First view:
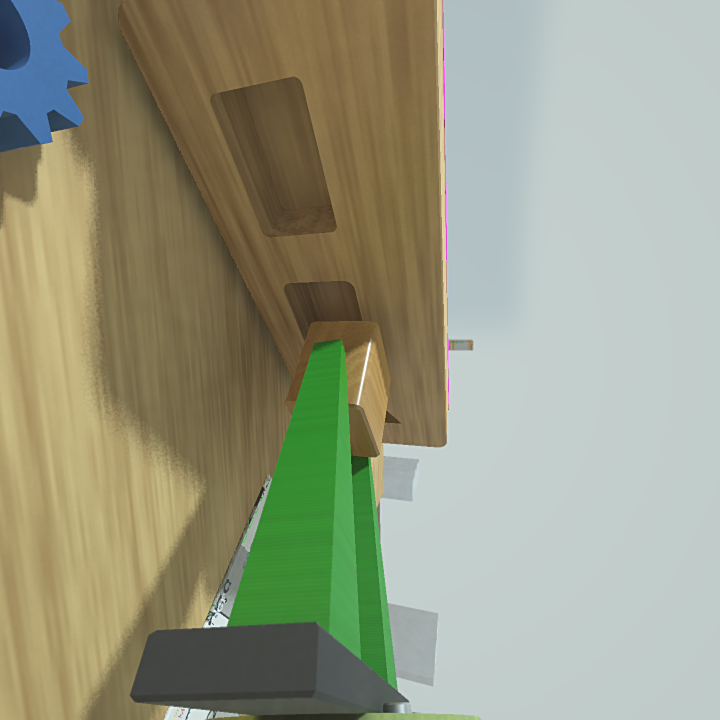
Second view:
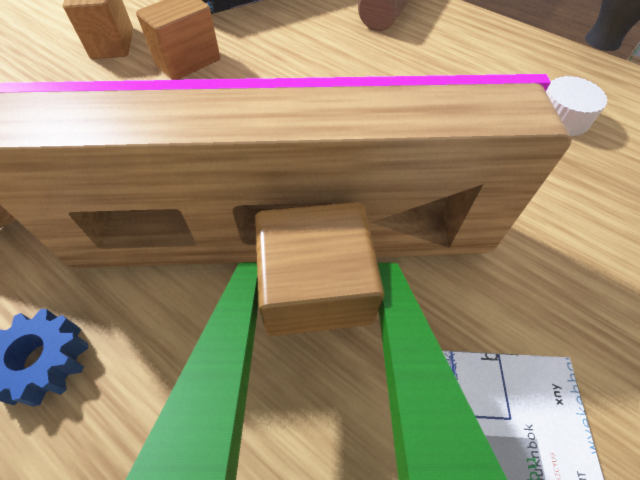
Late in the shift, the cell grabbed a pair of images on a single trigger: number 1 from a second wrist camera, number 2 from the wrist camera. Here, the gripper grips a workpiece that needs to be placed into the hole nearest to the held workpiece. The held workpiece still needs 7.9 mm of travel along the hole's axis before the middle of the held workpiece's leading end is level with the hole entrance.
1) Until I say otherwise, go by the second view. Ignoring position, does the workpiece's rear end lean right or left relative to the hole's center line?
Right
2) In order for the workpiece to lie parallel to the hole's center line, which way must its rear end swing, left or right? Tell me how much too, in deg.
Left, 4 deg
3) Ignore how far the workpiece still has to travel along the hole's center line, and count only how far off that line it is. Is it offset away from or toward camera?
Toward
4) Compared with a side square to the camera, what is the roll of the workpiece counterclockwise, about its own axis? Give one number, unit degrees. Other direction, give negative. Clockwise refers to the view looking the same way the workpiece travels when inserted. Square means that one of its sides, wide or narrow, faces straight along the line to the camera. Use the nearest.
-3
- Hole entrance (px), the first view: x=328, y=322
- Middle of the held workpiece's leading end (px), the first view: x=353, y=352
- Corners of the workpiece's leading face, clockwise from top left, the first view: x=311, y=321, x=376, y=320, x=389, y=379, x=335, y=377
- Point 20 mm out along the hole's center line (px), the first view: x=316, y=358
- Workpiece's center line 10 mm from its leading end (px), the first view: x=348, y=372
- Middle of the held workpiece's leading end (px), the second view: x=310, y=226
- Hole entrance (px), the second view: x=287, y=225
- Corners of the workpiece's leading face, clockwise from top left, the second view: x=256, y=211, x=362, y=201, x=356, y=239, x=264, y=248
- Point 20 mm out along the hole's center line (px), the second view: x=287, y=268
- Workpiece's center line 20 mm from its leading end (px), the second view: x=316, y=273
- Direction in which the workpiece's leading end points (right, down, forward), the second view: [-0.13, -0.83, 0.54]
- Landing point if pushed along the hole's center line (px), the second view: x=310, y=209
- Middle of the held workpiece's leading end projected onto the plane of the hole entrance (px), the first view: x=357, y=338
